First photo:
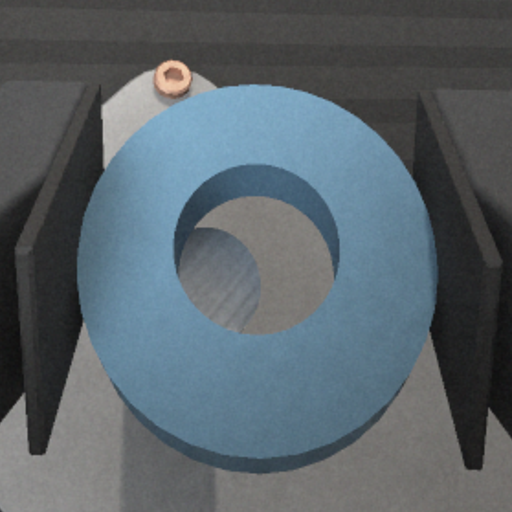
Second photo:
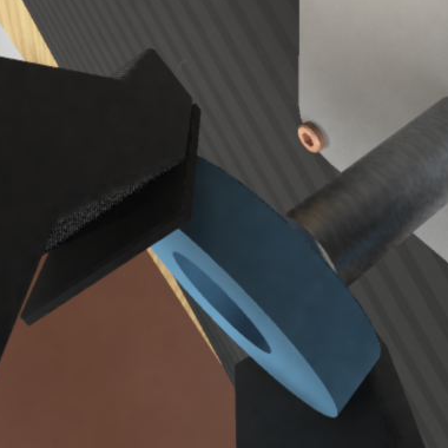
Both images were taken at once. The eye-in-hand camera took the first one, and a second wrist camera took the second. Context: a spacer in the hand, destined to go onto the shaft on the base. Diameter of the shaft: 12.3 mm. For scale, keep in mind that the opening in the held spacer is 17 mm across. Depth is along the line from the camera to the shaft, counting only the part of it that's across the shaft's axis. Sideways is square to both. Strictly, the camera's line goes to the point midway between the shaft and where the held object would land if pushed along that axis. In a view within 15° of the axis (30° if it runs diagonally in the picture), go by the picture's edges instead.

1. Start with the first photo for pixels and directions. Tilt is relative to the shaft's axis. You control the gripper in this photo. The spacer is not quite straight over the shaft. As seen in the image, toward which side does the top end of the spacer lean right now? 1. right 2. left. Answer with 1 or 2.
2
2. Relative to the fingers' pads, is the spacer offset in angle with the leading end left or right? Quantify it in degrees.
0.0 deg
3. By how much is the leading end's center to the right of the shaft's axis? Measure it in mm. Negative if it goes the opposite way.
4
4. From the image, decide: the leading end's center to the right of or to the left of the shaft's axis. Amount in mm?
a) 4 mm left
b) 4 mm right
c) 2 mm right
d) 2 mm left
b
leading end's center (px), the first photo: (255, 272)
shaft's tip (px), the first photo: (207, 282)
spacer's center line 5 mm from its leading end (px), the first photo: (256, 255)
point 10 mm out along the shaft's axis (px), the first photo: (224, 250)
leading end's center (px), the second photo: (263, 251)
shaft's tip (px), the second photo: (307, 256)
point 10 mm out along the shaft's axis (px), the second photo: (250, 300)
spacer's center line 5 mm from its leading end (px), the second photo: (238, 280)
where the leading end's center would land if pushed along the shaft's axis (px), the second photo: (294, 228)
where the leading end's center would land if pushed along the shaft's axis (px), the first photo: (245, 288)
